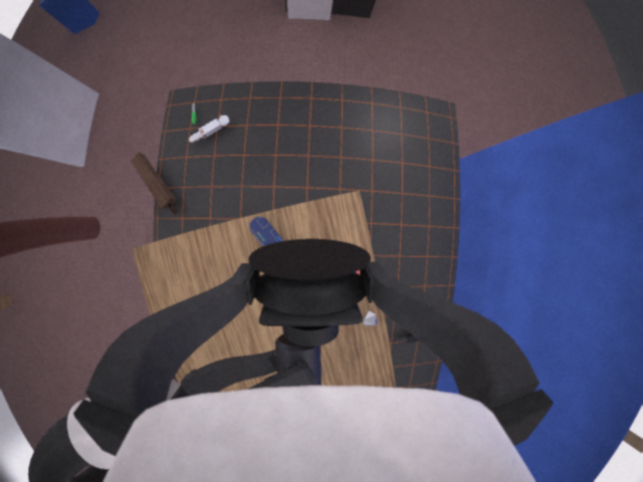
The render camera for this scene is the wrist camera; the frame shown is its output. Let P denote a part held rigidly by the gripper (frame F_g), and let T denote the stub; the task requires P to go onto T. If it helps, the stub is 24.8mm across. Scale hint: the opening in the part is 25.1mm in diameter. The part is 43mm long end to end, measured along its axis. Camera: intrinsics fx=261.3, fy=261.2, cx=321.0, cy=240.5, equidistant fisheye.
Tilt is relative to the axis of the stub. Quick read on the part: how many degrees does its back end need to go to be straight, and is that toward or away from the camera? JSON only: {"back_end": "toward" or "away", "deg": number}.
{"back_end": "away", "deg": 13}
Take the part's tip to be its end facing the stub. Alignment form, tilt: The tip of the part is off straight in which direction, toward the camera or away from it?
The tip is off straight by 13° away from the camera.
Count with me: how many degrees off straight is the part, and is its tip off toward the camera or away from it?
13 degrees, away from the camera.
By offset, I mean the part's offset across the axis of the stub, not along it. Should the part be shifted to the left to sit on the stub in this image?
Yes
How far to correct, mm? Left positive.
7.2 mm
